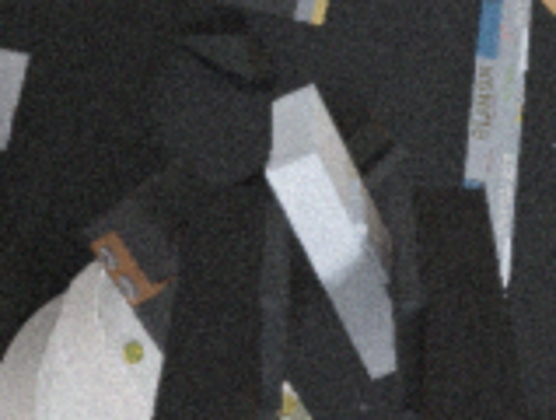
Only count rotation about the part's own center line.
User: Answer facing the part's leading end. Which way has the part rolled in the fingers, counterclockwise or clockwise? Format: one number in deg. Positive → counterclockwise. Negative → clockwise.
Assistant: -25
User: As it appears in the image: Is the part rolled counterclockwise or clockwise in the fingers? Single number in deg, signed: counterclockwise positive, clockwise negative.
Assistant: 25
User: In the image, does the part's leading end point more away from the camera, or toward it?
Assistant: away
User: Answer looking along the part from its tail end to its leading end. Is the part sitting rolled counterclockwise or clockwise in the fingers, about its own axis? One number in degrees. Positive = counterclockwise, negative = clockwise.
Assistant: 25
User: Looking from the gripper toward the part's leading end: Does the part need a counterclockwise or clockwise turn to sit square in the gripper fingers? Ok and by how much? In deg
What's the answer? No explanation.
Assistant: clockwise, 25°
